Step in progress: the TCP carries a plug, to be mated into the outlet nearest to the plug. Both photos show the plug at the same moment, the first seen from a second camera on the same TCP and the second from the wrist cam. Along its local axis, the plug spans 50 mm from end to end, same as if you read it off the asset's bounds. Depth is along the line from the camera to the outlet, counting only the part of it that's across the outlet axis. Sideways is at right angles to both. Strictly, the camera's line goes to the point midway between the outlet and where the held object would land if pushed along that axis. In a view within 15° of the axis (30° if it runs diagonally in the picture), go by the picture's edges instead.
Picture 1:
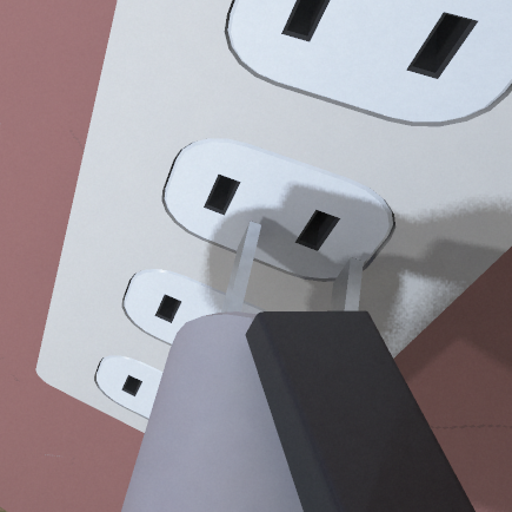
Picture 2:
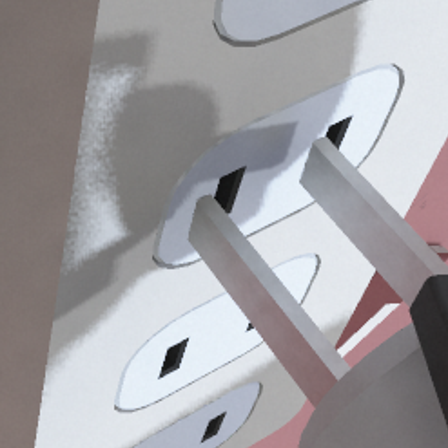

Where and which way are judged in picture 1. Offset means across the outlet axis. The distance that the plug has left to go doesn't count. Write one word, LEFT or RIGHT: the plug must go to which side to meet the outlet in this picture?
LEFT
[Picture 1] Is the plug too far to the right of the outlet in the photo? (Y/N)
Y
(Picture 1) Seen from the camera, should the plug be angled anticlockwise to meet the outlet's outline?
No
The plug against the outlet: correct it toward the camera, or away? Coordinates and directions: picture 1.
toward the camera
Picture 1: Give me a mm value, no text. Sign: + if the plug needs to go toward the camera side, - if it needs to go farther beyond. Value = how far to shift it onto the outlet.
4.4
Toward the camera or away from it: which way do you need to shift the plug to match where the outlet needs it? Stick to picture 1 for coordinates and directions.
Toward
